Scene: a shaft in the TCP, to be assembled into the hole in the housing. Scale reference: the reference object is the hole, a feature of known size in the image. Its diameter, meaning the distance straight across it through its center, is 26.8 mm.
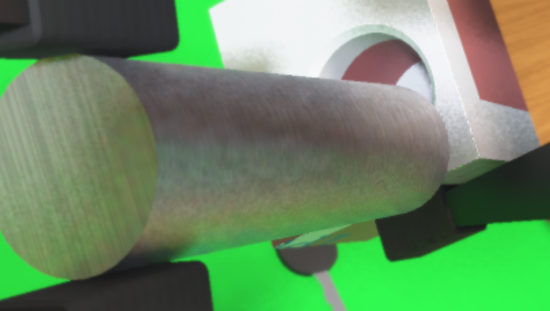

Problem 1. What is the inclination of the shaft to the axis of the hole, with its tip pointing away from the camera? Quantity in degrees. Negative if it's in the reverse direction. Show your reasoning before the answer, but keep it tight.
If it were straight, the shaft would be seen about 33° from end-on
It's seen about 30° from end-on
Its rear end leans 33 - 30 = 3° towards the camera, so its tip points away from the camera
So: +3
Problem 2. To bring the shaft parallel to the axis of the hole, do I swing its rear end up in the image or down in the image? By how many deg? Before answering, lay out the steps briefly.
Tip at [390, 149]
50 mm back along its center line: [173, 161]
If it were straight, that would be at [154, 124]
The difference has a component of 32.4 px down in the image
At about 8.53 px/mm, that's 32.4 / 8.53 = 3.8 mm
Its rear end leans asin(3.8 / 50) = 4° that way, so its tip points up in the image
So: 4 deg up
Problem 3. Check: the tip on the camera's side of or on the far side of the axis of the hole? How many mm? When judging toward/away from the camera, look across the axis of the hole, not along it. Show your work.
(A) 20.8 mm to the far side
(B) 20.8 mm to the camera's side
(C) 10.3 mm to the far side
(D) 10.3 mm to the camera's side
Tip at [390, 149], hole at [366, 102]
Gap along the axis ≈ 5.2 mm
Pushed straight in, it lands at [406, 151]
Its miss has a component of 47.6 px towards the camera
Scale that way ≈ 4.62 px/mm
Offset = 47.6 / 4.62 = 10.3 mm
So: D
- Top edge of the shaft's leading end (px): [398, 85]
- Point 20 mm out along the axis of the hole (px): [294, 88]
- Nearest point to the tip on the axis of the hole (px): [349, 98]
